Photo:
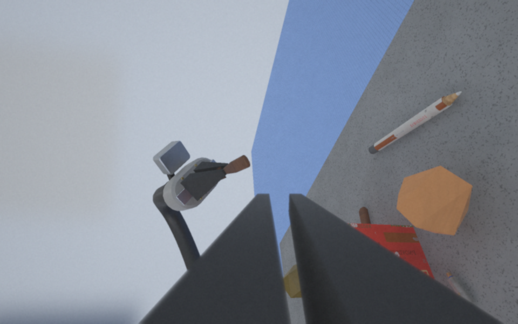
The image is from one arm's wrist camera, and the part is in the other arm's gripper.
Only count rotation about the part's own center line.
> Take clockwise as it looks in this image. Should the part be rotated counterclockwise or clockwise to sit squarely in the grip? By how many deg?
Counterclockwise, 16°
